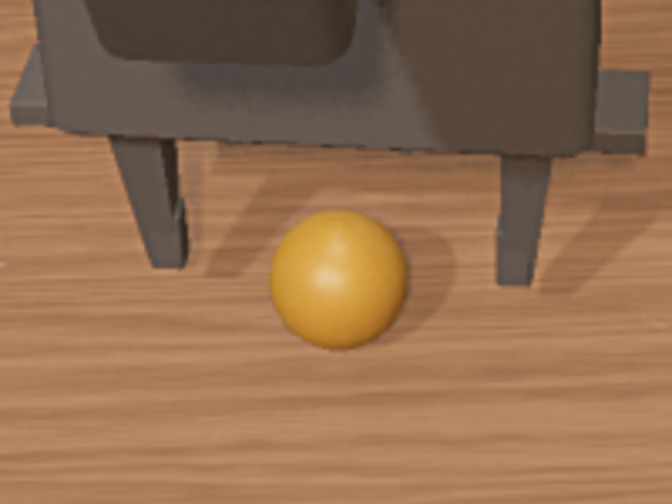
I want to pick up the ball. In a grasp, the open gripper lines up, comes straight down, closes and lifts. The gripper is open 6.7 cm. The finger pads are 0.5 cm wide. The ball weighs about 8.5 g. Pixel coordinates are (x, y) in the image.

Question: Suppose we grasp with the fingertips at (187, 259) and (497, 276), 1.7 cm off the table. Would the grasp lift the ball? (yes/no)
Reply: yes
